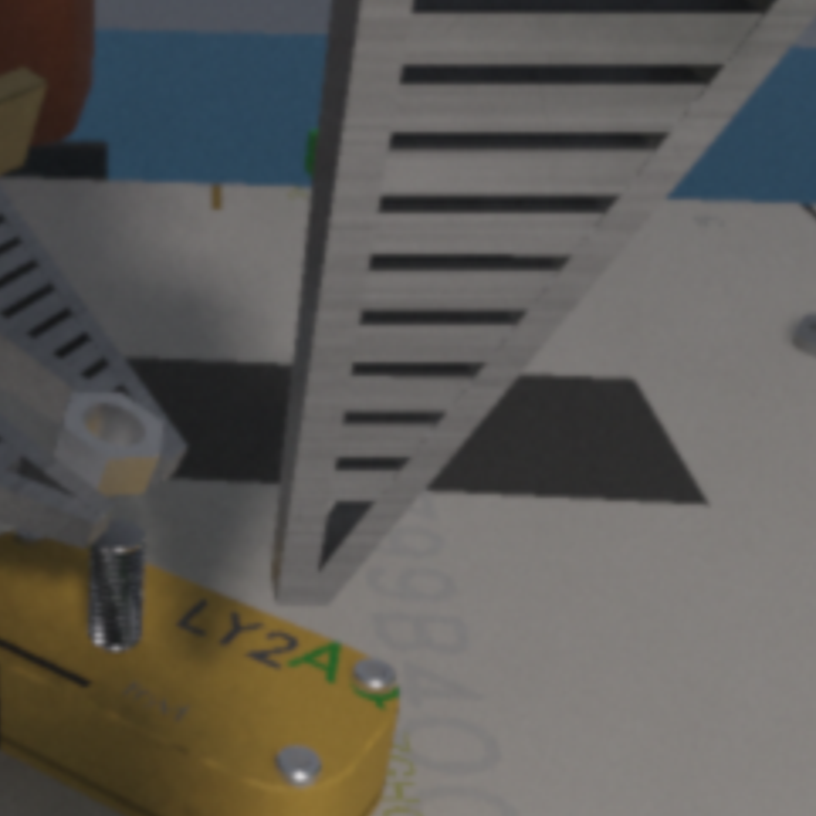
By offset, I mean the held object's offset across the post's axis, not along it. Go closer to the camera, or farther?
Farther.
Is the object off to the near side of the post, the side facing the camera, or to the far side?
near
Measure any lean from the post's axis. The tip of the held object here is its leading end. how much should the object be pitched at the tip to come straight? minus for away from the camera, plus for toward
+8°
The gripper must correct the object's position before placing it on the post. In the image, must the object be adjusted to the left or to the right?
To the right
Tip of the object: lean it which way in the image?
Right
